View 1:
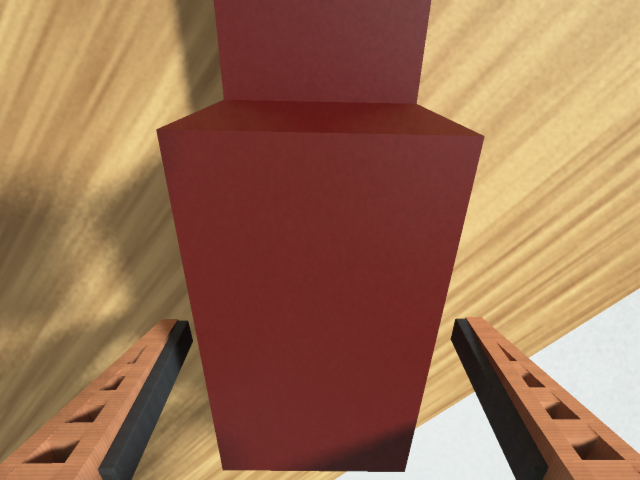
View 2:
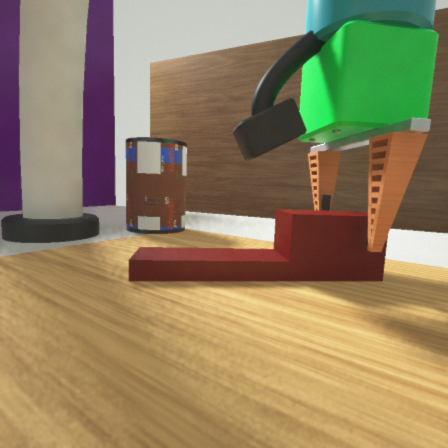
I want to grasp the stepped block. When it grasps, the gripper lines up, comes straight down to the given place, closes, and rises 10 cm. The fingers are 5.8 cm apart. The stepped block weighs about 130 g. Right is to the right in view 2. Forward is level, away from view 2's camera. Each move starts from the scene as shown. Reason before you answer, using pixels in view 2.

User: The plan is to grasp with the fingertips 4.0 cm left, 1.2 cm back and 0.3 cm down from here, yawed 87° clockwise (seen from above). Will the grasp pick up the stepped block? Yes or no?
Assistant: Open fingertips: (249, 246) and (330, 246)
Their height above the table: 2.0 cm
Way in: a finger hits the stepped block at (333, 213).
Answer: No

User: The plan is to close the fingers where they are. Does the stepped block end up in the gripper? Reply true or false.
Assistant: Open fingertips: (324, 233) and (369, 249)
Their height above the table: 2.4 cm
Way in: clear.
The fingers overlap it by 2.0 cm from their tips.
Width at the pads: 3.6 cm
Once gripped, the pads press on it head-on.
Weight: about 130 g
Center of mass: (290, 249), 3.9 cm horizontally from the middle of where it's gripped
The pads can hold that.
Answer: true

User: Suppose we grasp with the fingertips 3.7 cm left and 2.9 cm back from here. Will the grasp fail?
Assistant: Open fingertips: (286, 239) and (326, 260)
Their height above the table: 2.3 cm
Way in: a finger hits the stepped block at (283, 211).
Answer: Yes

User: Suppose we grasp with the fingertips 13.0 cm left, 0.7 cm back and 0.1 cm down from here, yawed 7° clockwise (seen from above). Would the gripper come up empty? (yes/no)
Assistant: Open fingertips: (167, 229) and (148, 245)
Their height above the table: 2.3 cm
Way in: clear.
Between the pads: nothing. They close 1.0 cm short of it.
Answer: yes
